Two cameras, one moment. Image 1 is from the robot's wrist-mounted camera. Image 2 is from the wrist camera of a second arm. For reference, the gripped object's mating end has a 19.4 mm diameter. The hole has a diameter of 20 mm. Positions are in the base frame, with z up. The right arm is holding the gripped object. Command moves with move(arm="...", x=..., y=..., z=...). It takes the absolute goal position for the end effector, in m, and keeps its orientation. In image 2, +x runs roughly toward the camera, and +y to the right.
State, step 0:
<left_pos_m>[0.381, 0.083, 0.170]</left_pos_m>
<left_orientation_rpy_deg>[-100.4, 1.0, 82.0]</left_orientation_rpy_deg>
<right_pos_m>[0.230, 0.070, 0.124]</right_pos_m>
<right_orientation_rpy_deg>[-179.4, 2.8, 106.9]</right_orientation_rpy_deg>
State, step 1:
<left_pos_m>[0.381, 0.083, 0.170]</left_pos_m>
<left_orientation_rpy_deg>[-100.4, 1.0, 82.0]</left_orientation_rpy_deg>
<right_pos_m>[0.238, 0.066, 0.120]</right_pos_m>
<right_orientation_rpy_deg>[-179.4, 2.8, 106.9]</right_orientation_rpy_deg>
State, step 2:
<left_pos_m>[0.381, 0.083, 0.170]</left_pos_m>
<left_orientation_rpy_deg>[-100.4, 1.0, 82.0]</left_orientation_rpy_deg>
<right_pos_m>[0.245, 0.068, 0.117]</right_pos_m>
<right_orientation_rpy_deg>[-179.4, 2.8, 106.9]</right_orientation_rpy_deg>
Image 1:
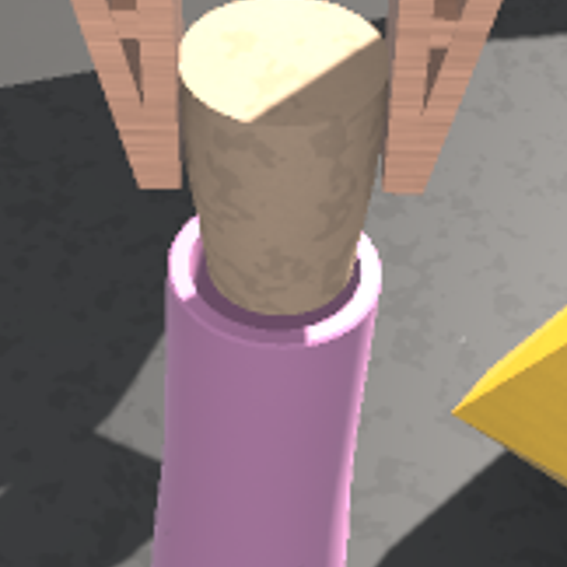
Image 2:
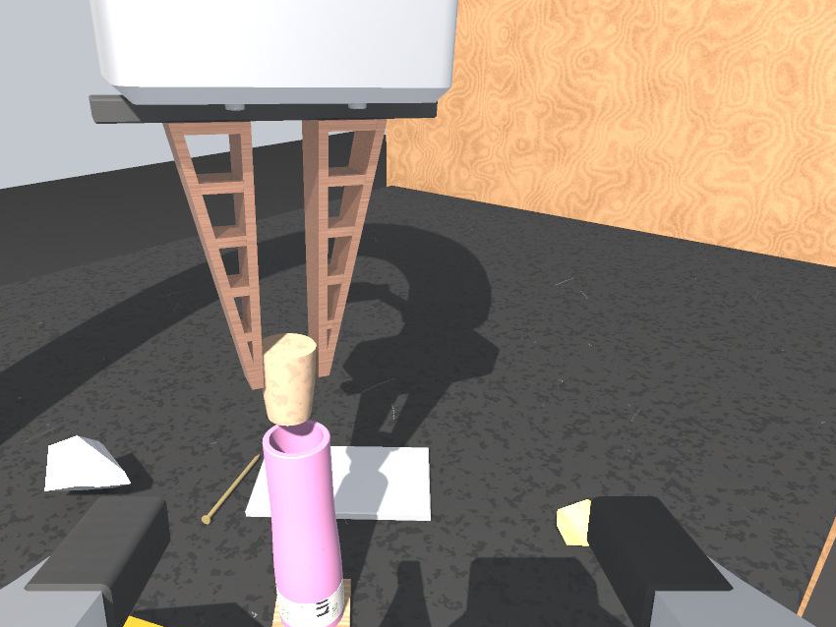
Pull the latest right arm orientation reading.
[-179.4, 2.8, 106.9]
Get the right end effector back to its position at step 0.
move(arm="right", x=0.230, y=0.070, z=0.124)
